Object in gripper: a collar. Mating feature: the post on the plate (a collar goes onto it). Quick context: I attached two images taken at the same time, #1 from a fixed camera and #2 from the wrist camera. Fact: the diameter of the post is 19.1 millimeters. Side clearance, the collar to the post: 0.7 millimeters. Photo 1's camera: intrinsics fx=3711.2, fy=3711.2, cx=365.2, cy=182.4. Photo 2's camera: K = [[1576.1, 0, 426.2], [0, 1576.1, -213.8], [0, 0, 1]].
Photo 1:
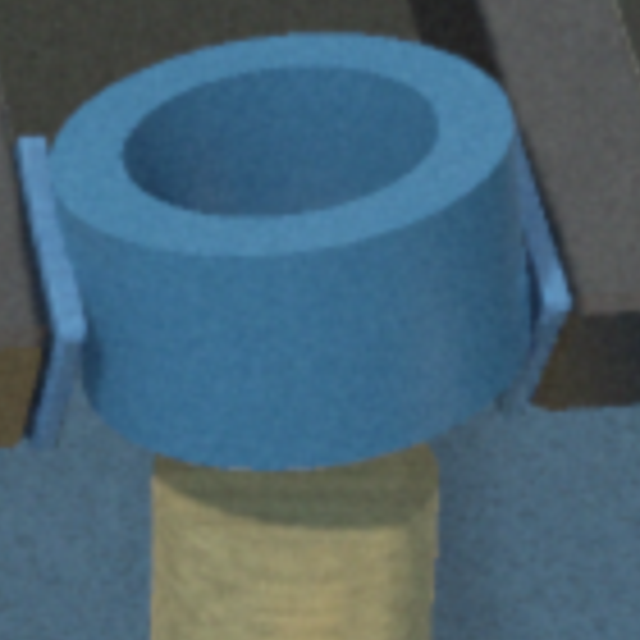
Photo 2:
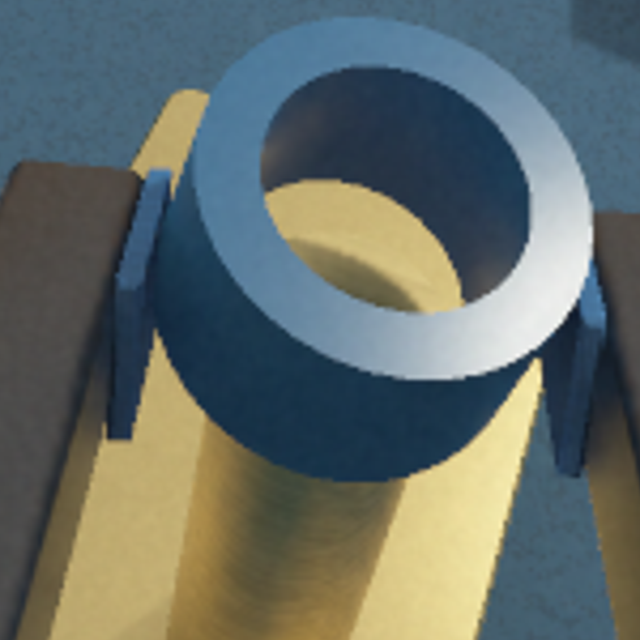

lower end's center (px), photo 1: (305, 349)
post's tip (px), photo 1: (296, 469)
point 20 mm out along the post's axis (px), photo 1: (304, 204)
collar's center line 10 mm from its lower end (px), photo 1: (290, 217)
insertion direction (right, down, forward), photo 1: [-0.03, 0.89, 0.46]
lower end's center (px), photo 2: (339, 294)
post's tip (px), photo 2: (337, 332)
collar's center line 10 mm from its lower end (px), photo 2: (375, 225)
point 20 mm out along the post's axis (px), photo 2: (375, 190)
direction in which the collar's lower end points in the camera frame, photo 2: [-0.30, 0.71, 0.63]
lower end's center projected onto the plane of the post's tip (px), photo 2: (325, 348)
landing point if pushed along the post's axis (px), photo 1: (302, 455)
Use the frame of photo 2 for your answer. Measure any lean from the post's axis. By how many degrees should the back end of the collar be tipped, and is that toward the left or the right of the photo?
7°, toward the left.
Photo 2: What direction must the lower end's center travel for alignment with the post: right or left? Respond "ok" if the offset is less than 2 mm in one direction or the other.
ok
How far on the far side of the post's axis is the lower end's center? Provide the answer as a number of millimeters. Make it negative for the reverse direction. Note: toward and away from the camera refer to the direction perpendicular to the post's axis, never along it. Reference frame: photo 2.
-2
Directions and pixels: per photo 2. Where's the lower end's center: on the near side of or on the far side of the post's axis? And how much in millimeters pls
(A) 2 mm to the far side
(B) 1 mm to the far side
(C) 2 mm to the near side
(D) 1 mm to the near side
C
